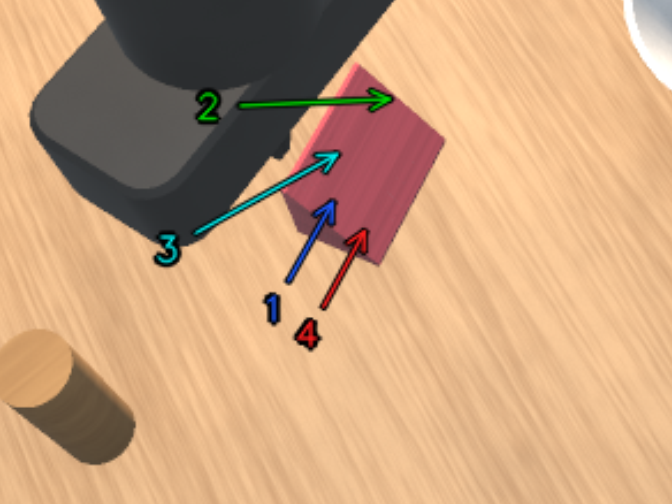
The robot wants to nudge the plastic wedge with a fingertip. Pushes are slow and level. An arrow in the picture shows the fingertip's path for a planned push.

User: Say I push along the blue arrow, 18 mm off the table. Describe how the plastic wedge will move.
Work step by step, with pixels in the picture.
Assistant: The push goes from [288, 281] to [332, 202].
In the picture, it goes mostly up.
The center of mass is at [357, 166]. Projected to the push's height, it's at [355, 162].
The push's line passes through the center of mass.
Pushing up, through the center of mass, slides it with almost no turn.
Answer: It slides along with almost no turn.
